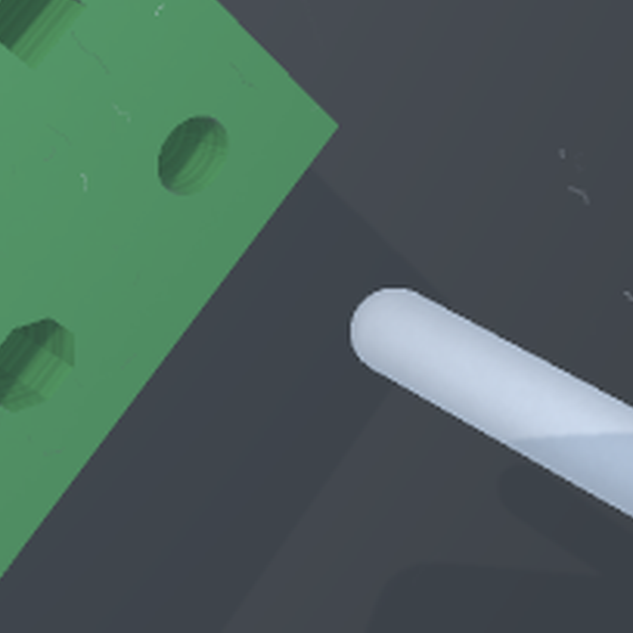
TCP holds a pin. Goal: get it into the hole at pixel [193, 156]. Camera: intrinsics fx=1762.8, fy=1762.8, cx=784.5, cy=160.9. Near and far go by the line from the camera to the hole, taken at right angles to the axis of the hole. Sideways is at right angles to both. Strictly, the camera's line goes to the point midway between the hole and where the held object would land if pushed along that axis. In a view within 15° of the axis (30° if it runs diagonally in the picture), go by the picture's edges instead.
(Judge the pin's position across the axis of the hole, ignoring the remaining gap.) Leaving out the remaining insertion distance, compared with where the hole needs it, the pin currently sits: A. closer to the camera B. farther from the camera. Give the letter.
B

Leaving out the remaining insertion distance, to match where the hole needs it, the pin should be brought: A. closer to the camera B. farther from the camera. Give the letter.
A

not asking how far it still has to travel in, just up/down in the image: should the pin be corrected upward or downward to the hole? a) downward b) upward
b

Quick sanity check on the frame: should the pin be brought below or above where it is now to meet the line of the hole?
Above
